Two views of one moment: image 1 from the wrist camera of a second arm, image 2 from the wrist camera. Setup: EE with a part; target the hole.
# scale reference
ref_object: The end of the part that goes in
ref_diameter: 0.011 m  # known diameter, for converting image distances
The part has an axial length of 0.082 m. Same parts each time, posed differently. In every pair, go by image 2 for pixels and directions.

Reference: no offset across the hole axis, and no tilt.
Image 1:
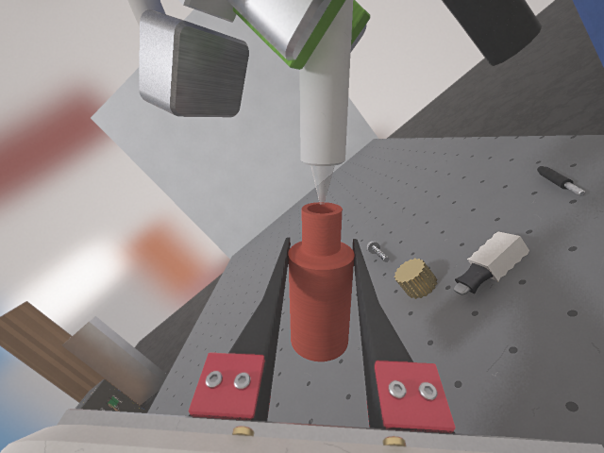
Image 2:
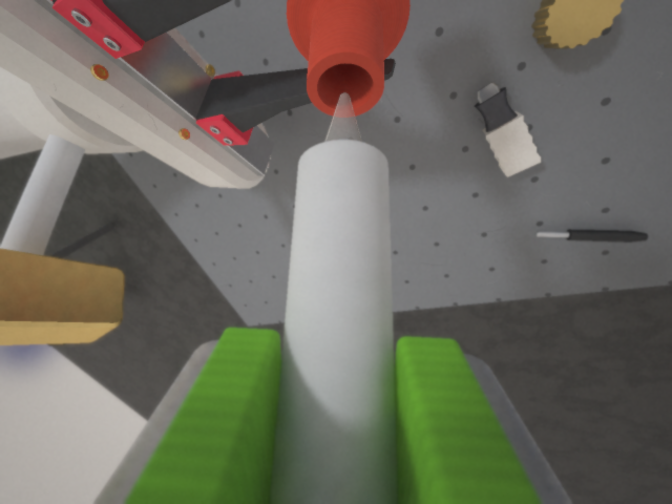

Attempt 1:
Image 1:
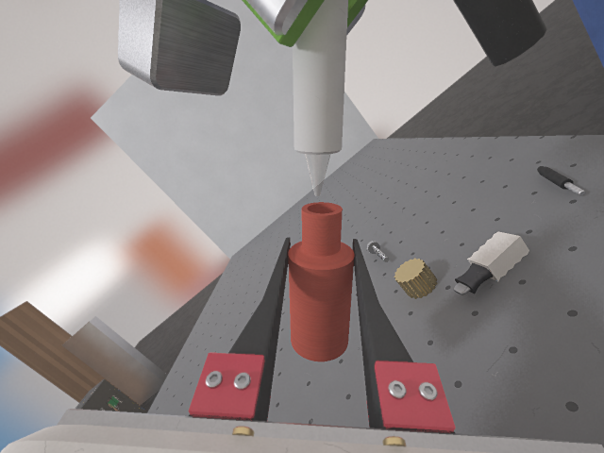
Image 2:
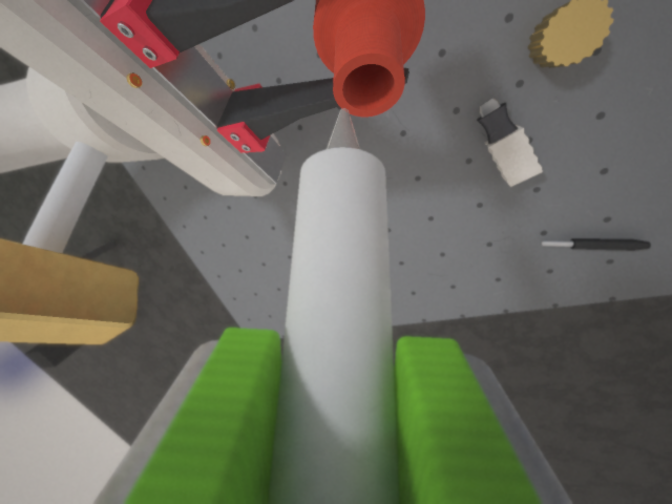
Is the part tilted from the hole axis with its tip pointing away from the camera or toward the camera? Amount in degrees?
0 degrees
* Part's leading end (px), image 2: (344, 111)
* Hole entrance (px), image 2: (368, 88)
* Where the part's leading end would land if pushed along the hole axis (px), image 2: (344, 89)

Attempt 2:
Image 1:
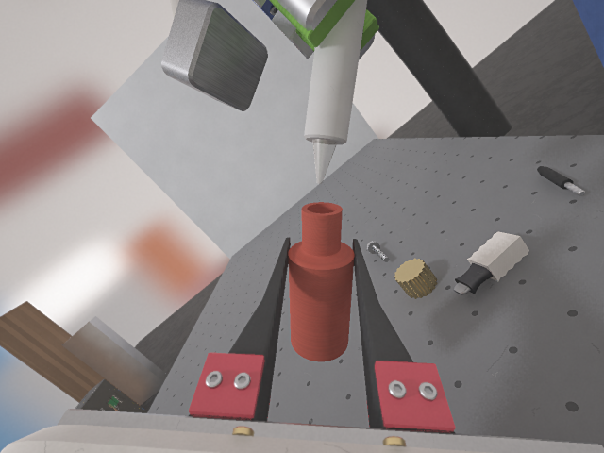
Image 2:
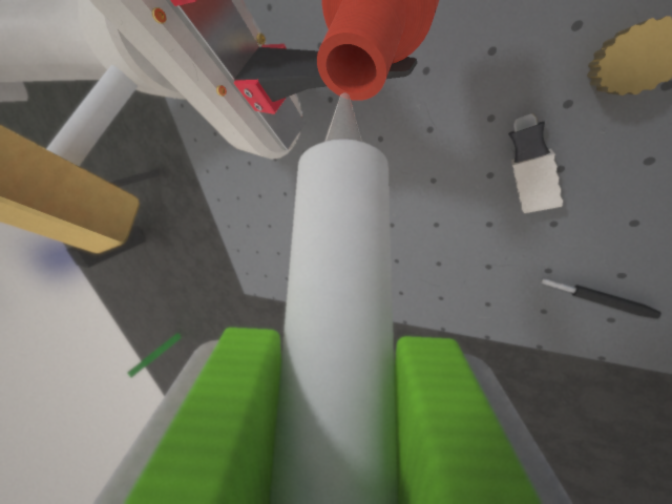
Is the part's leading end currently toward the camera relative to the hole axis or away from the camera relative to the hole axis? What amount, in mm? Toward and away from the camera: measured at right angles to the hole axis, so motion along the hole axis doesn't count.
Toward, 3 mm
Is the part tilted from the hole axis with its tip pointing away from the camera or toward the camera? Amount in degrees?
Away, 4 degrees
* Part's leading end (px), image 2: (344, 96)
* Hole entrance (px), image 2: (350, 70)
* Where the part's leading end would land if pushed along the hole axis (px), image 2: (358, 63)

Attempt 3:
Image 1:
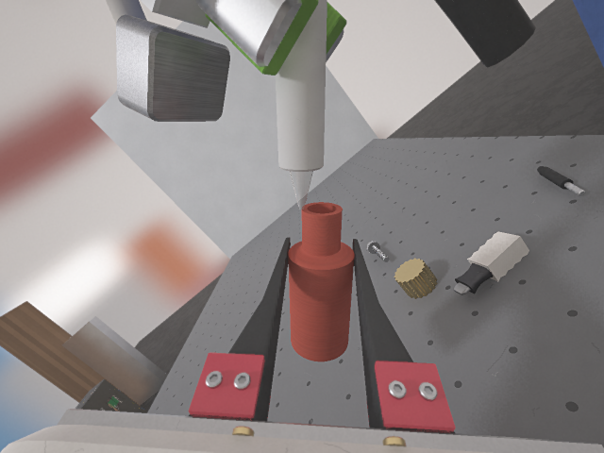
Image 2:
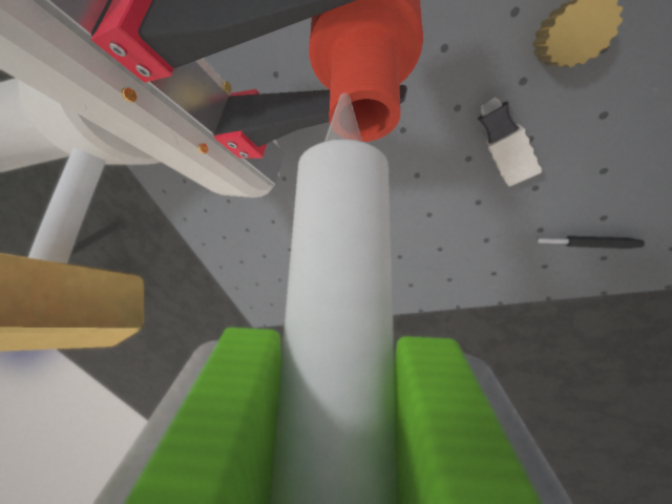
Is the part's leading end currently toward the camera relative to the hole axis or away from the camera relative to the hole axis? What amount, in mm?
Toward, 8 mm
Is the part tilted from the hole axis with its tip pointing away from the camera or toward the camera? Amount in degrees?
0 degrees
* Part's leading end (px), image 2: (344, 96)
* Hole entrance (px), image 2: (364, 119)
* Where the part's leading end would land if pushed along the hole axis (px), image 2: (344, 95)

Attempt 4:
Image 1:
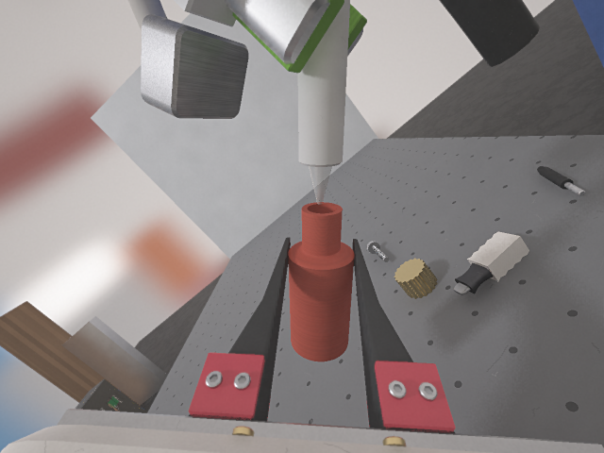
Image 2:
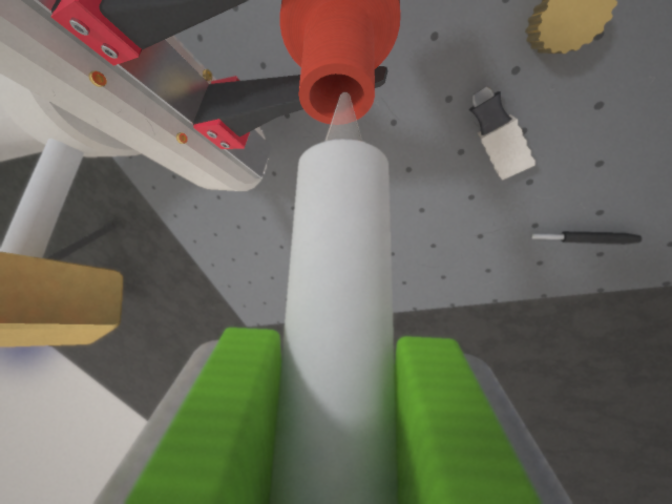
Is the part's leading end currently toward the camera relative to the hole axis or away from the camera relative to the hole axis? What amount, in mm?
Toward, 2 mm
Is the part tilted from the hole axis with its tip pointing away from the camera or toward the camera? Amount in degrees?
0 degrees
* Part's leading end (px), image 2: (345, 96)
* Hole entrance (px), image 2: (336, 98)
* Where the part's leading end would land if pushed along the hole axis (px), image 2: (345, 91)
